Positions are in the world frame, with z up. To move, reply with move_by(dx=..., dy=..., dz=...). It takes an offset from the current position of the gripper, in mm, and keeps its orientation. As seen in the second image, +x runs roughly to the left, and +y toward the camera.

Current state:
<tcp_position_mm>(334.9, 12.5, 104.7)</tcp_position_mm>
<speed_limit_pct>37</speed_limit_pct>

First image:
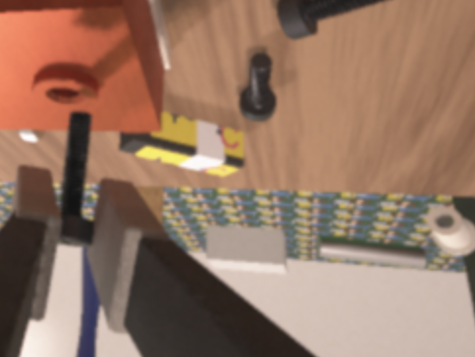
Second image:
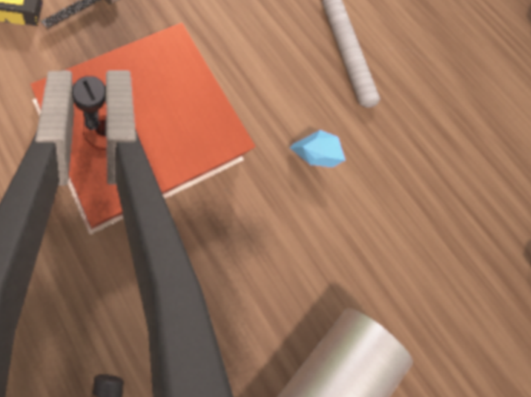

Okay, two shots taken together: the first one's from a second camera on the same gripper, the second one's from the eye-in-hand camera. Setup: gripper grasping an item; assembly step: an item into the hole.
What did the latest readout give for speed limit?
37%

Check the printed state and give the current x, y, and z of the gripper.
(334.9, 12.5, 104.7)

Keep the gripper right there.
move_by(dx=0.0, dy=0.0, dz=0.0)
